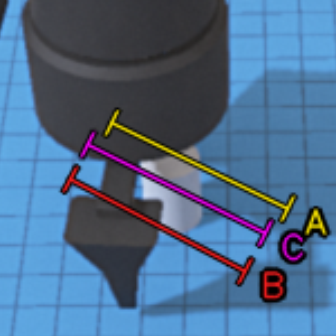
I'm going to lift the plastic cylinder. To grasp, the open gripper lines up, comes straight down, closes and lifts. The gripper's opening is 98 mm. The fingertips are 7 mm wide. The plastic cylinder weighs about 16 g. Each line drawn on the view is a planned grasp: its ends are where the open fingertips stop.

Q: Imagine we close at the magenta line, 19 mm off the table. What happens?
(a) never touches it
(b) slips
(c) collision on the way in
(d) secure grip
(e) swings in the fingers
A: d
